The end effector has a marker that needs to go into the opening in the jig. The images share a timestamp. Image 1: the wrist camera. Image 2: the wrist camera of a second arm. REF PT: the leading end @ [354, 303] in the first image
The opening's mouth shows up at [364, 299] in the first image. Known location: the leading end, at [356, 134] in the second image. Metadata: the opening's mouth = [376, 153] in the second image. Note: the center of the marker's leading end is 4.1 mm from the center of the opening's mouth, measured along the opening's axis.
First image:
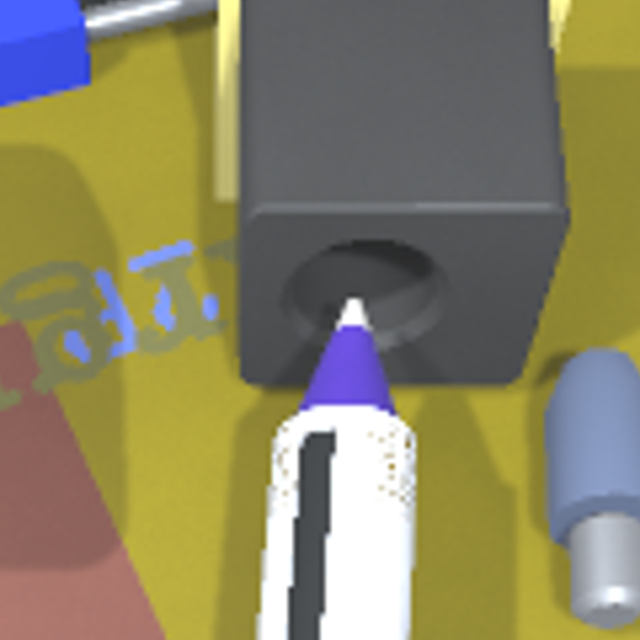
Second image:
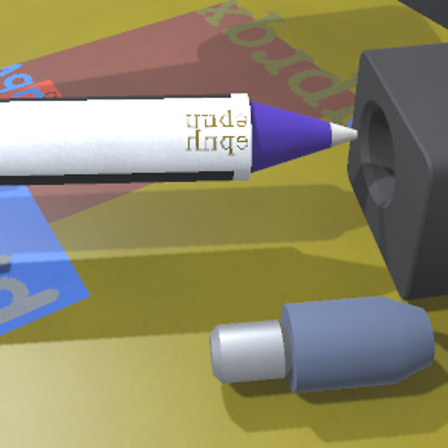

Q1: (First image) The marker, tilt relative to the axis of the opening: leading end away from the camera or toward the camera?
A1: Away

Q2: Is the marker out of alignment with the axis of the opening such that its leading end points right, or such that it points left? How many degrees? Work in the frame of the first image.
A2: Right, 5 deg
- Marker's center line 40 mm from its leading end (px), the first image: [337, 571]
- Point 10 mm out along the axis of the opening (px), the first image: [367, 362]
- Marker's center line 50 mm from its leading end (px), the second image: [112, 139]

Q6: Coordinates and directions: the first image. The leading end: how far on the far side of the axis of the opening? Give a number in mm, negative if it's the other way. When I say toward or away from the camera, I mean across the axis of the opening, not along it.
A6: -4.3
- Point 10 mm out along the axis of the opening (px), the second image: [329, 158]
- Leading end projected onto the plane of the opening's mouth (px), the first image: [353, 277]

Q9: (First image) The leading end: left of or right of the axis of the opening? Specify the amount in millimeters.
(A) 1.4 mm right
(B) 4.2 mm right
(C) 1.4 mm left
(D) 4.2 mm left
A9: C
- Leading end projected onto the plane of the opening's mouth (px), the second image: [375, 132]

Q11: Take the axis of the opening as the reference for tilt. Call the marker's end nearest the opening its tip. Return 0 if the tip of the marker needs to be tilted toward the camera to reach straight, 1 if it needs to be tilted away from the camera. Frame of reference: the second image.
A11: 1

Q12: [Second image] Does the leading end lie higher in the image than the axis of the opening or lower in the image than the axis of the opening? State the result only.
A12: Higher

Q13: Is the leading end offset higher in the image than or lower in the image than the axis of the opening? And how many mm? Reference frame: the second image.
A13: Higher, 4.4 mm
